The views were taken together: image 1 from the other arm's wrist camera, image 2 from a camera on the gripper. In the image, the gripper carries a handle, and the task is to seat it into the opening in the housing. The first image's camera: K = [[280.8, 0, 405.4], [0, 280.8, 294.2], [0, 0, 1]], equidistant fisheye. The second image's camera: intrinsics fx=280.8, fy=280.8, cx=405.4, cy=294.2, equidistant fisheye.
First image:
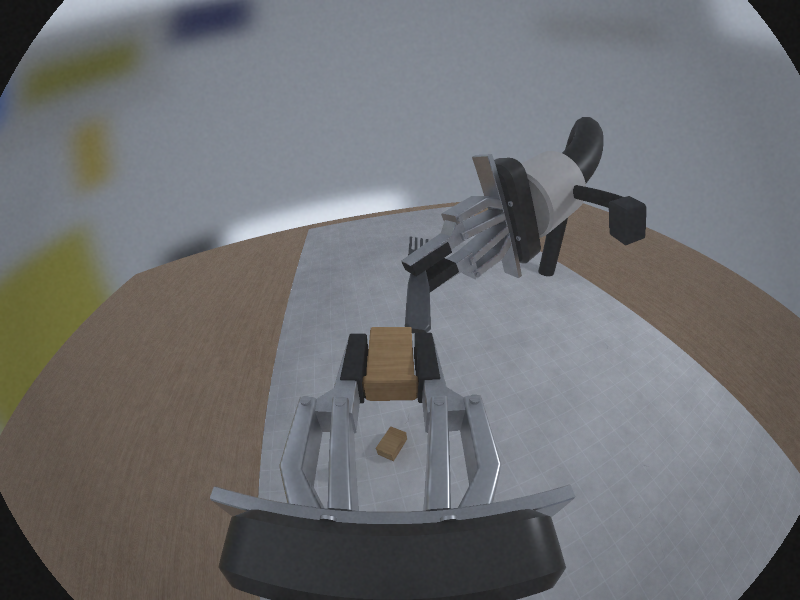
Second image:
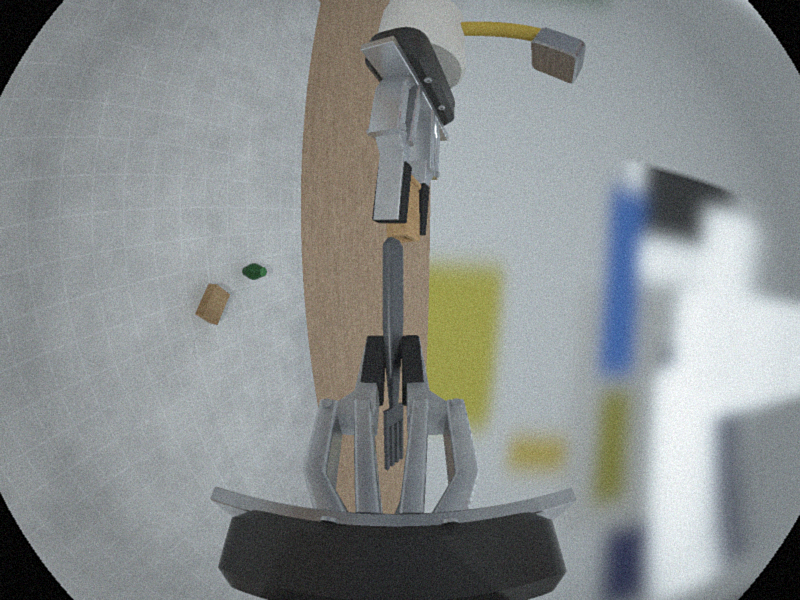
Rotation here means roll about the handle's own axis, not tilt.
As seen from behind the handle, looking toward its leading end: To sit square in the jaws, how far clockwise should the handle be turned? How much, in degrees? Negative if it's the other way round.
+30
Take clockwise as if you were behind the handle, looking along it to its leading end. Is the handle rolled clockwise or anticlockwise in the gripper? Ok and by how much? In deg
30° anticlockwise
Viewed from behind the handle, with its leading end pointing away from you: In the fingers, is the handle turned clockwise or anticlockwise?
anticlockwise
